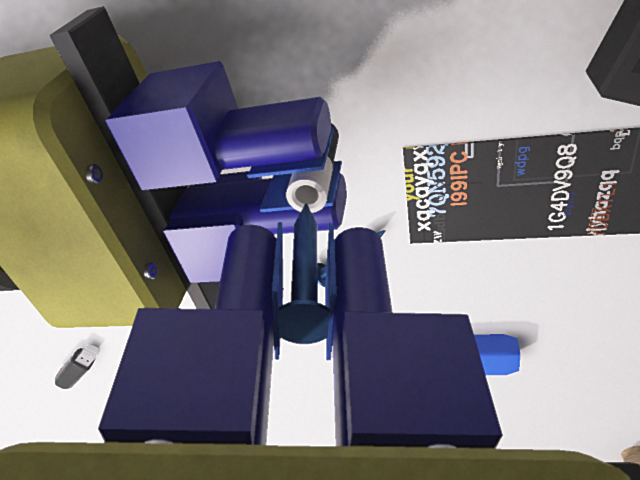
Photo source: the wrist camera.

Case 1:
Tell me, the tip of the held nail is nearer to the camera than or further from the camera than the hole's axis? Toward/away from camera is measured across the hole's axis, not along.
further
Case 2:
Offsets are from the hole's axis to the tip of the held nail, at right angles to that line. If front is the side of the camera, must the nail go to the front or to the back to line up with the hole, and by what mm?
To the front, 1.3 mm.
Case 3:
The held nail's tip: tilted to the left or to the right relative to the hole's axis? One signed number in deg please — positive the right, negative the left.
-8
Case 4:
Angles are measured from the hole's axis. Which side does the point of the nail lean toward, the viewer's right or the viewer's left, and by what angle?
The viewer's left, 8°
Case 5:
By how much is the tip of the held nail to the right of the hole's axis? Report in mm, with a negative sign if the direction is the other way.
0.4
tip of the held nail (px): [306, 204]
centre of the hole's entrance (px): [306, 196]
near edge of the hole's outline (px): [308, 187]
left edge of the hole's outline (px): [294, 193]
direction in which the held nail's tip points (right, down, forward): [0.00, -0.66, 0.75]
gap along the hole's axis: 1.6 mm
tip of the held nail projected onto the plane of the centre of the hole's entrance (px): [307, 201]
